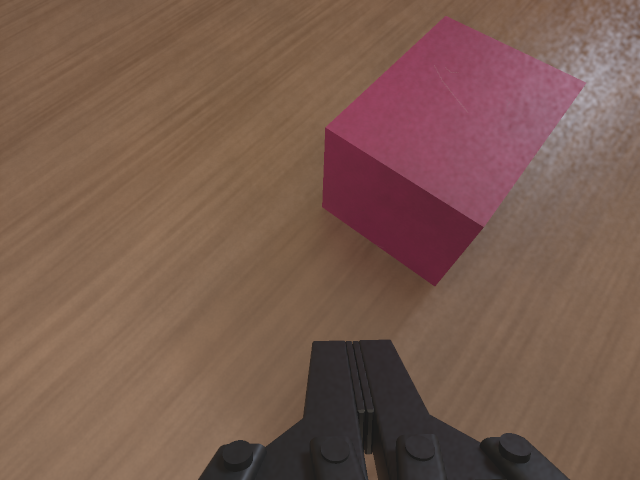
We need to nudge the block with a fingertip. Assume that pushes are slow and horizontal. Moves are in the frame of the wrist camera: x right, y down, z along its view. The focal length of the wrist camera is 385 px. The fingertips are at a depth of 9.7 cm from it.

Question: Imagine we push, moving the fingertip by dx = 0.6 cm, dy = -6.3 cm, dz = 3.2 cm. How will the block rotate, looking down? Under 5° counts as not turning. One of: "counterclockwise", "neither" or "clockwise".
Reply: clockwise
